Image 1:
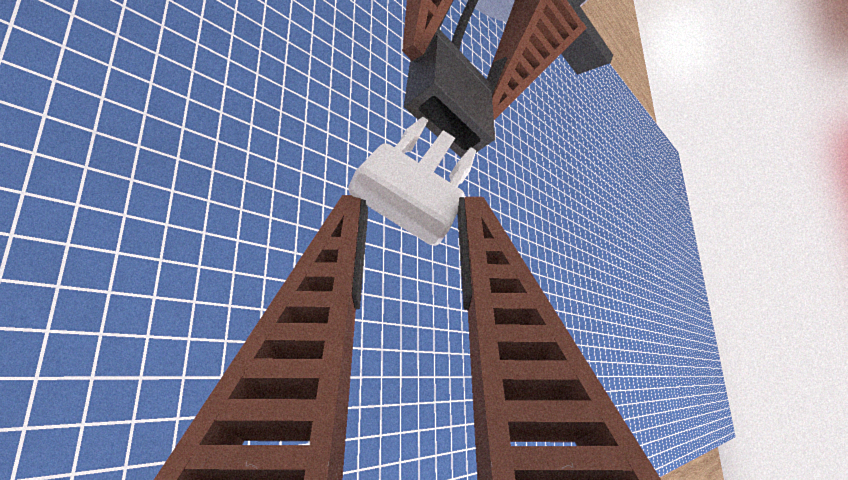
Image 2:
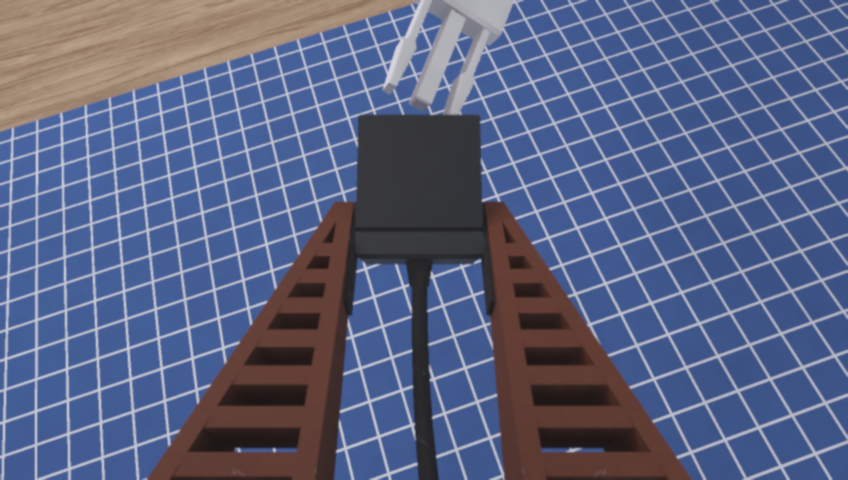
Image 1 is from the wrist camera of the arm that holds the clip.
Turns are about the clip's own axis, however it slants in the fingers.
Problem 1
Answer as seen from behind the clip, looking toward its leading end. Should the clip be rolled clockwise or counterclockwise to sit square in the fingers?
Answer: counterclockwise

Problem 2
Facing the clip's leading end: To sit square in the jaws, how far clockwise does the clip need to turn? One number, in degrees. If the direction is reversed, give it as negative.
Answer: 26

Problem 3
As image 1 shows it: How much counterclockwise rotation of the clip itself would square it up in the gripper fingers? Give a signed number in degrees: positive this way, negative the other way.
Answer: 26

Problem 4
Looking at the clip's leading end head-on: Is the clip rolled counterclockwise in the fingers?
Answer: yes
